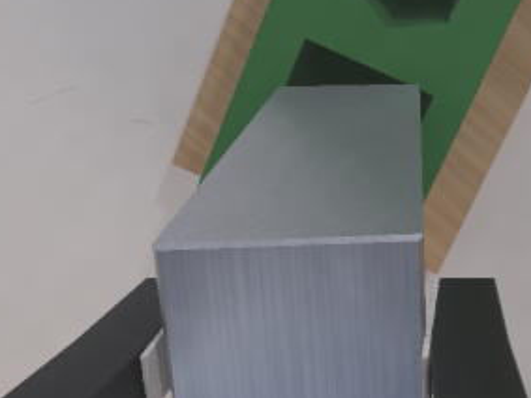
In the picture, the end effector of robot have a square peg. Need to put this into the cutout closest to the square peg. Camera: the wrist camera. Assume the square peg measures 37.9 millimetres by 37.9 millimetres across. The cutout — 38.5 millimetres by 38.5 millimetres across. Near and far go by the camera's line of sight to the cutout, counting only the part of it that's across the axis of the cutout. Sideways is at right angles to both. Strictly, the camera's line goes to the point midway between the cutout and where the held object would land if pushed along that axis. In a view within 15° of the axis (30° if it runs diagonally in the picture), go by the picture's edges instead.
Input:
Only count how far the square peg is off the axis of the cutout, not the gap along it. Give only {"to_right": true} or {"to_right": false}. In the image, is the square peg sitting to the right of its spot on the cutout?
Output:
{"to_right": true}

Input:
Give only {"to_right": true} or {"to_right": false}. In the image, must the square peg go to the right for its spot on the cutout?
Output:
{"to_right": false}

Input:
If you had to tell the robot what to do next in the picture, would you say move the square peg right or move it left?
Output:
I'd say move it left.

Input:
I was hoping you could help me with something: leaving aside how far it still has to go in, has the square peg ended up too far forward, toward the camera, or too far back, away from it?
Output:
back

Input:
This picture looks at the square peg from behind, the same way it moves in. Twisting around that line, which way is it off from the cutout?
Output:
Counterclockwise.

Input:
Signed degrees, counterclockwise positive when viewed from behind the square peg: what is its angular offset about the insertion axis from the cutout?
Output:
+25

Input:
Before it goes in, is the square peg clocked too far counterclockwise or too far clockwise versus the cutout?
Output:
counterclockwise

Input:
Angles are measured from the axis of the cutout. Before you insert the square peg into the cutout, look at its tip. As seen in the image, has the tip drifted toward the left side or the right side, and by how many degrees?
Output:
The left side, 3 degrees

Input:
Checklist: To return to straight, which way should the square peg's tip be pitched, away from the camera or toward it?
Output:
The tip should be pitched 3° toward the camera.
